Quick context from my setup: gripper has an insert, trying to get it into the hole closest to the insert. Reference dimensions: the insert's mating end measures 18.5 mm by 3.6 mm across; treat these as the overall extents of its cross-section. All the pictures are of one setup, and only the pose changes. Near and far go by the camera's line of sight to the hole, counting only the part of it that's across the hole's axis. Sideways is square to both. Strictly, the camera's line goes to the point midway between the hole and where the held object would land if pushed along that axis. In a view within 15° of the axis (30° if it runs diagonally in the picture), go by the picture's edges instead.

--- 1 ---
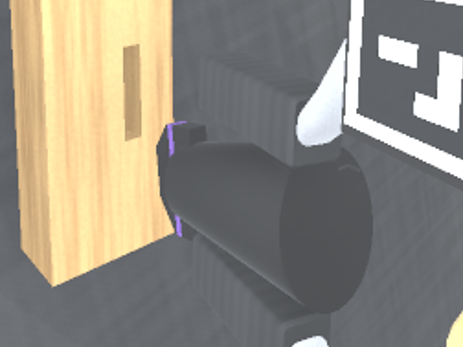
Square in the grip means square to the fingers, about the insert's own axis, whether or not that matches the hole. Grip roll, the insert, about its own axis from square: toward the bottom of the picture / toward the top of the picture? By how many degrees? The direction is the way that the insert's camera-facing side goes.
0°
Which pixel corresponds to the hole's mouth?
(132, 92)

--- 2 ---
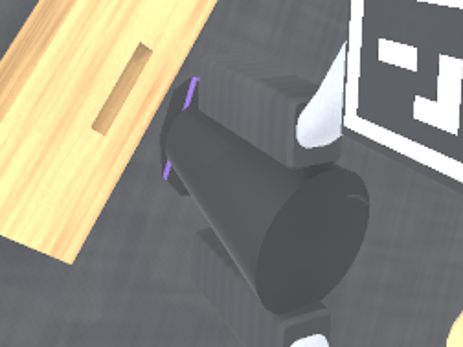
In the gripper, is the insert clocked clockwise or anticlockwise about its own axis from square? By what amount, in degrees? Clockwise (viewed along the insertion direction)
Clockwise, 11°
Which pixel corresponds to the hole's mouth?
(122, 88)
